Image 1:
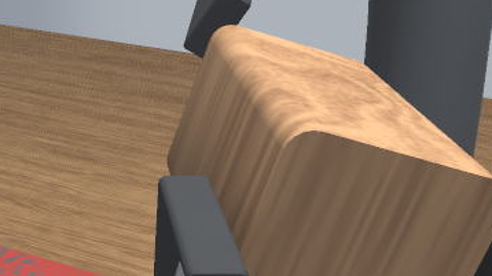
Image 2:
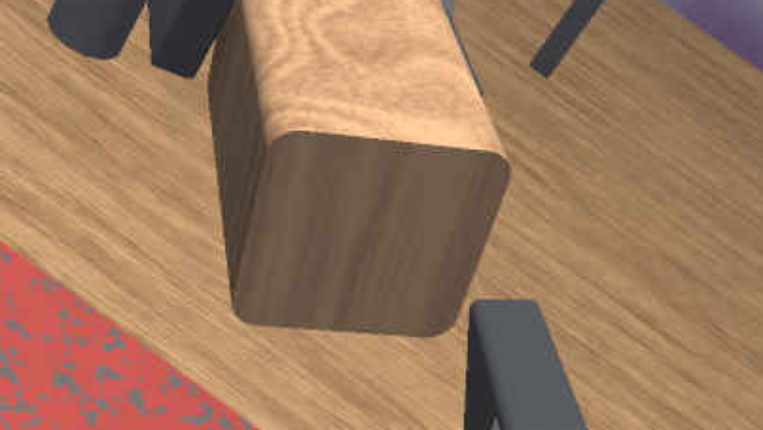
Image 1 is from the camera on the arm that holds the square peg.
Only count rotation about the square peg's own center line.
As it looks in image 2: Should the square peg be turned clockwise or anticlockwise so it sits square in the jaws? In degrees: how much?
16° clockwise
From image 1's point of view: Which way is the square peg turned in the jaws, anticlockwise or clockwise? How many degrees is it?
16° clockwise
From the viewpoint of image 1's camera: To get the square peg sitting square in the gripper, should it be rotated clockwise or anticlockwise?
Anticlockwise
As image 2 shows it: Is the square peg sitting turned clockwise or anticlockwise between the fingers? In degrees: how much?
16° anticlockwise
